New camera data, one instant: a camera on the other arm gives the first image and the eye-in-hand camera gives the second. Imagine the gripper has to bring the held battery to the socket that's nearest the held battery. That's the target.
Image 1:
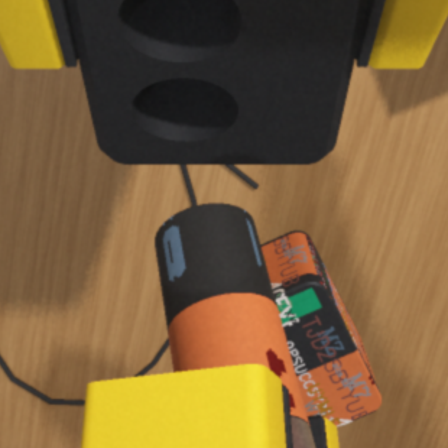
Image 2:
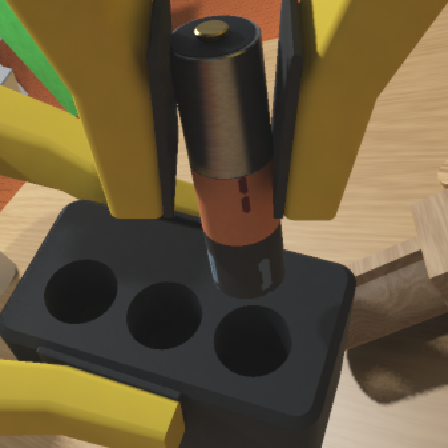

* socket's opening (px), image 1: [184, 111]
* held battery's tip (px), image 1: [204, 232]
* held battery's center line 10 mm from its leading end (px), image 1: [217, 296]
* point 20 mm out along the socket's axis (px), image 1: [181, 225]
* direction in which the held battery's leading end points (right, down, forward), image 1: [-0.18, -0.67, 0.72]
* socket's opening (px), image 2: [252, 339]
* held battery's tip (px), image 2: [249, 272]
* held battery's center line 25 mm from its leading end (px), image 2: [233, 170]
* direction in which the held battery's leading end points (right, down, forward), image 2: [0.12, 0.74, 0.66]
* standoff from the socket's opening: 21.8 mm
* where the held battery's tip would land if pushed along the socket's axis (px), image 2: [253, 325]
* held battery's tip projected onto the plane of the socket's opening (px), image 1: [206, 107]
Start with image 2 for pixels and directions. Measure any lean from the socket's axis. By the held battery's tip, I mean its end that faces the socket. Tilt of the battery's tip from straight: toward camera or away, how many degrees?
Toward, 13°
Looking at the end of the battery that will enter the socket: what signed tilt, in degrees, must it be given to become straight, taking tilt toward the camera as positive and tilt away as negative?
-13°
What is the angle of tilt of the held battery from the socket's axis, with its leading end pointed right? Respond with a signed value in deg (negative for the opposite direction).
4
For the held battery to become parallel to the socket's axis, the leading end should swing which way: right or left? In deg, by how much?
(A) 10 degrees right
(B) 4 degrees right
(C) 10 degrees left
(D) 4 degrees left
D
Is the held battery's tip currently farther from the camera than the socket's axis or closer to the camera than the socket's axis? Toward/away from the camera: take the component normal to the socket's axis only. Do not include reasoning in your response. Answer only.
farther
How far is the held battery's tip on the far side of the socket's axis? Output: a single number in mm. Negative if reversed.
3.6
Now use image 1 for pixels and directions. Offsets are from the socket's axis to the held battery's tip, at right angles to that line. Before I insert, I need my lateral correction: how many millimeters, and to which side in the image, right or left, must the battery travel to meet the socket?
3.4 mm, left
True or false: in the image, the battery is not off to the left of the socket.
True
